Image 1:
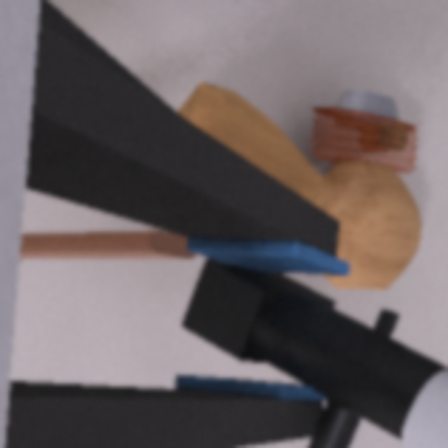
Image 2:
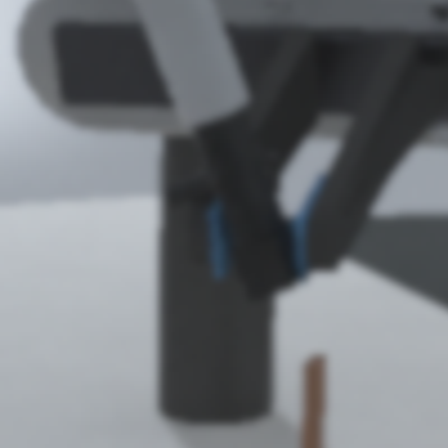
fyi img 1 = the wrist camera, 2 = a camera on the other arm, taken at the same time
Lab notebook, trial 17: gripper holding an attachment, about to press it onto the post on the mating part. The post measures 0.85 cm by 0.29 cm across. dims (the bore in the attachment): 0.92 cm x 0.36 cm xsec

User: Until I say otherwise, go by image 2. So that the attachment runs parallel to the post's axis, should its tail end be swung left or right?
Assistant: right
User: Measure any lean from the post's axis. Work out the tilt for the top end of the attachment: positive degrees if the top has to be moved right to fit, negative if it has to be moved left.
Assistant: +22°
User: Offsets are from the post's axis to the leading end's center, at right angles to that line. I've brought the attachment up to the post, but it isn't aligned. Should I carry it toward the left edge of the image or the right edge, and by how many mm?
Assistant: The right edge, 6.0 mm
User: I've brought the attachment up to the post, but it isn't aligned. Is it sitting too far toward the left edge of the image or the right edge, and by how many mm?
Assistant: The left edge, 6.0 mm
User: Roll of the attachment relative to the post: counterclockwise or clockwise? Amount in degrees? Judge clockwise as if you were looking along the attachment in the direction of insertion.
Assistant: 0°
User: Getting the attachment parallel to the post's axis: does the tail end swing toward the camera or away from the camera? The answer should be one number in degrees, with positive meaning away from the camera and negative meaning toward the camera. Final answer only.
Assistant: +1
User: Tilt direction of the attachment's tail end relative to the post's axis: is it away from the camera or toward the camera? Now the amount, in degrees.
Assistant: 1° toward
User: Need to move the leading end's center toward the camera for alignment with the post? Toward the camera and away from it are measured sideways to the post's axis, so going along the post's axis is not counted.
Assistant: yes
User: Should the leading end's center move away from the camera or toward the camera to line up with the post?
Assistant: toward
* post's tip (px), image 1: (174, 245)
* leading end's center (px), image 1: (230, 297)
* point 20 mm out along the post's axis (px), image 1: (291, 243)
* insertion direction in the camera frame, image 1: [-0.76, -0.11, 0.65]
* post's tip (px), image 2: (315, 359)
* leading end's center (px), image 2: (281, 284)
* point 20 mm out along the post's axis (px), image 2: (318, 245)
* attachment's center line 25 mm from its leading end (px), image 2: (230, 149)
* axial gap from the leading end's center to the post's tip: 12.4 mm
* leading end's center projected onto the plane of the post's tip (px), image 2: (280, 354)
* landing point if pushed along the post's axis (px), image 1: (160, 295)
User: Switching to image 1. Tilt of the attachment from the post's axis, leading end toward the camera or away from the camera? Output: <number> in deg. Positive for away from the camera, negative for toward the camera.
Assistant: -4
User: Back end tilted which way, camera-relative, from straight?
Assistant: Away from the camera.
